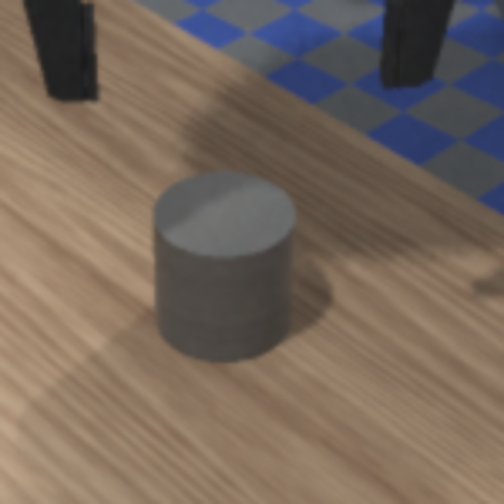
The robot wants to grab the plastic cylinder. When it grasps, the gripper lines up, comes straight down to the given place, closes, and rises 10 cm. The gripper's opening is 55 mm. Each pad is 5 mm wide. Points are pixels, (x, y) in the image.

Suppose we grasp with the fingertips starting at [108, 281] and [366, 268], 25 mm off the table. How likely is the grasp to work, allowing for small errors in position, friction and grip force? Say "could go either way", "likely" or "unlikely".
unlikely
